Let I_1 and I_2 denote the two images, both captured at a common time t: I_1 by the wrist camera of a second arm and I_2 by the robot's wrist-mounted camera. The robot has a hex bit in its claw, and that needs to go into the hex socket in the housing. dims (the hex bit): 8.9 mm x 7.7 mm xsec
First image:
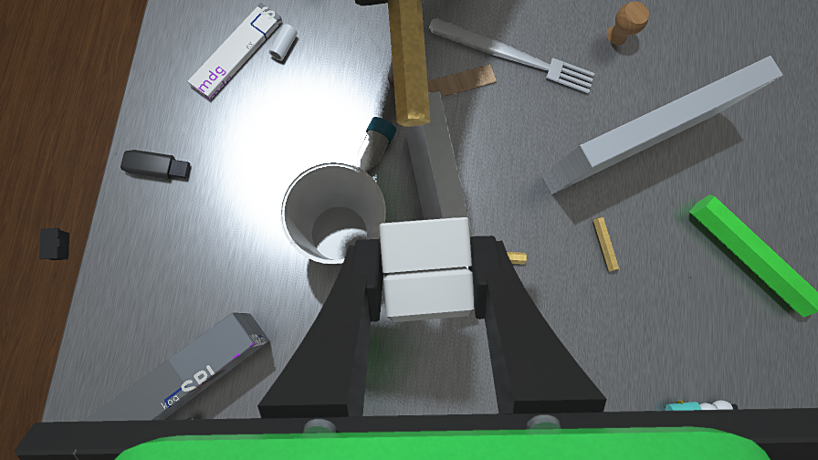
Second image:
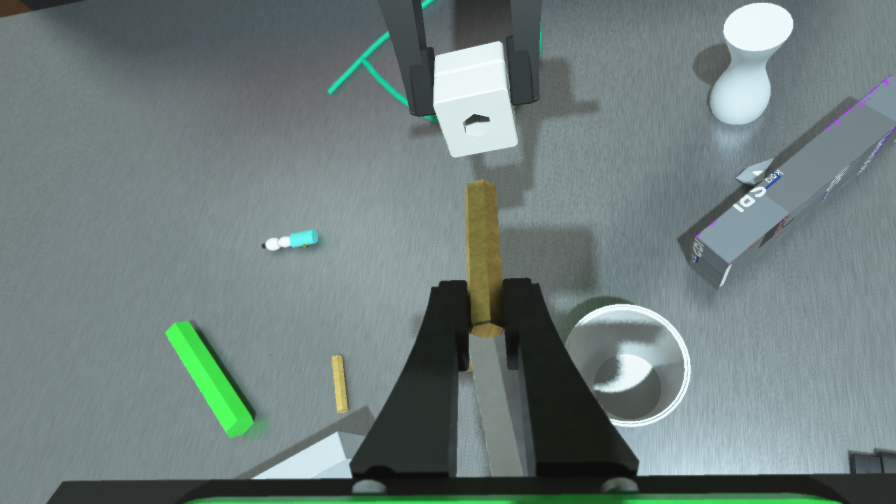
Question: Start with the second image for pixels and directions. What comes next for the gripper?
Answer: Turn the hex bit 21.7° counterclockwise, as seen from its back end. Then push it straight in.
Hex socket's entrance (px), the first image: [421, 220]
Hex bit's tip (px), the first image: [413, 123]
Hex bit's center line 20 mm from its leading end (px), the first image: [408, 46]
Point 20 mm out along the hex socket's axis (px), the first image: [415, 143]
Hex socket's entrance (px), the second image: [477, 125]
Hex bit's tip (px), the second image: [480, 188]
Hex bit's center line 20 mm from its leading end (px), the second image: [483, 248]
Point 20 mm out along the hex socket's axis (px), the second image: [479, 174]
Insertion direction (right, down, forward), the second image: [0.00, -0.82, 0.58]
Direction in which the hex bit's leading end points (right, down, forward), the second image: [0.00, -0.82, 0.58]
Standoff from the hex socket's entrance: 25.2 mm
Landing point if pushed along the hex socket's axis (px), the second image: [477, 125]
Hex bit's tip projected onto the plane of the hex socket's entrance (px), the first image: [421, 220]
